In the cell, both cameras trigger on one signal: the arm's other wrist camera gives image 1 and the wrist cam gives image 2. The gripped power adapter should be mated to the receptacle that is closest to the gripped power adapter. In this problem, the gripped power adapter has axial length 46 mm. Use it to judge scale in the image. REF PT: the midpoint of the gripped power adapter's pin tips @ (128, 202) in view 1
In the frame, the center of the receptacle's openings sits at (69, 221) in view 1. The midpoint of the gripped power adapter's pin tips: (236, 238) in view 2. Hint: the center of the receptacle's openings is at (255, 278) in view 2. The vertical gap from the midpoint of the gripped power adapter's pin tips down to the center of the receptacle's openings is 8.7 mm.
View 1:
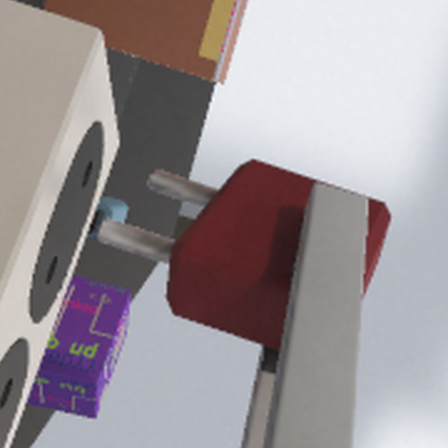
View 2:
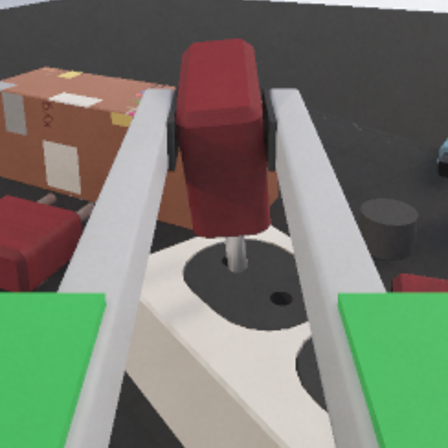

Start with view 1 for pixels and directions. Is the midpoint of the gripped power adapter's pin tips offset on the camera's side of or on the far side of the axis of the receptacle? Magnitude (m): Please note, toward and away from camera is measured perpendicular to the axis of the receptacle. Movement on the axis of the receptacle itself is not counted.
0.0005 m to the far side
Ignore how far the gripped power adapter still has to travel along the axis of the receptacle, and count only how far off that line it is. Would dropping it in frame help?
Yes
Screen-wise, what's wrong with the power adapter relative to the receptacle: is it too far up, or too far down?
It's too far up on the screen.
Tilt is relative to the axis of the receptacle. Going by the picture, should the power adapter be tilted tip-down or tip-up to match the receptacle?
tip-down
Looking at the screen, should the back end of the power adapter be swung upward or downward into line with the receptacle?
upward
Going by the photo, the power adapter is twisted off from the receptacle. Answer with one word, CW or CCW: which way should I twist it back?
CCW
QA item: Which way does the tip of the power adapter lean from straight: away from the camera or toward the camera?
The tip leans 13° away from the camera.
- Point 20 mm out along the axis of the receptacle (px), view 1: (180, 251)
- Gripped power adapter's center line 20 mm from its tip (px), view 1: (230, 236)
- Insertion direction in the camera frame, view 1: [-0.94, -0.28, -0.20]
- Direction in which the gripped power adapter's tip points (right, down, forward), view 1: [-0.95, -0.32, 0.03]
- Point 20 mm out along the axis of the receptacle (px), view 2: (256, 205)
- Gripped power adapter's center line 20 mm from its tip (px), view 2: (229, 173)
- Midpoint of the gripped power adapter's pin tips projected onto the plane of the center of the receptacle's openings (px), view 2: (236, 268)
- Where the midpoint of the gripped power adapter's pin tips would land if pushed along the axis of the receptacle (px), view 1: (80, 188)
